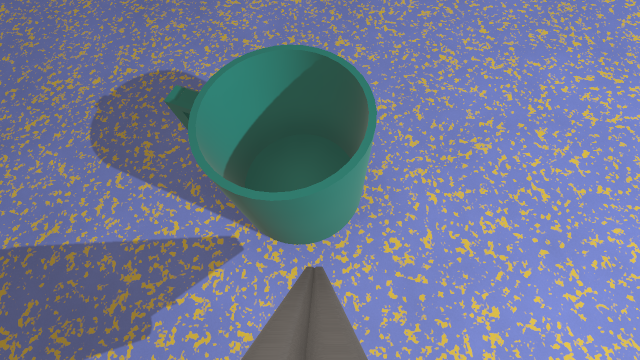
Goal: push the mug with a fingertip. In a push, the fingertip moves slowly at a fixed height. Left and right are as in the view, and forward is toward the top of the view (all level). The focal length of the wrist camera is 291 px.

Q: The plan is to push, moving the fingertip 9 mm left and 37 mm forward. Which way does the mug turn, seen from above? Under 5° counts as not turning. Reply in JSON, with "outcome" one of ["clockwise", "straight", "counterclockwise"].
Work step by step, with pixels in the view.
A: The push goes from (314, 271) to (297, 200).
In the view, it goes mostly up.
The center of mass is at (286, 158). Projected to the push's height, it's at (284, 153).
The push's line passes through the center of mass.
Pushing up, through the center of mass, slides it with almost no turn.
Answer: {"outcome": "straight"}
